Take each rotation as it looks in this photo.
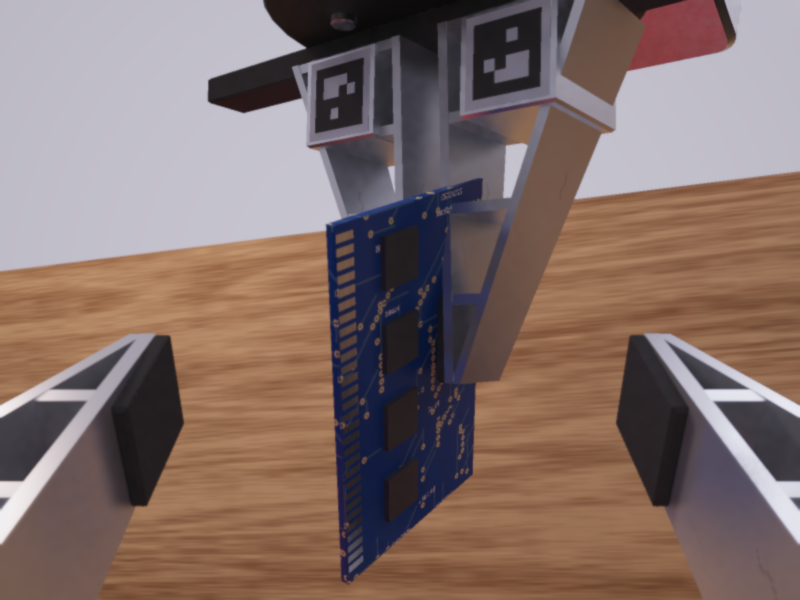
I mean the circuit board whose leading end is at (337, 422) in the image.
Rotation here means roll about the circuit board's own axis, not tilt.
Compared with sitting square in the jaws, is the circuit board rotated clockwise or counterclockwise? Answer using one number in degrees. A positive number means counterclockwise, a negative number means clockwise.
-13
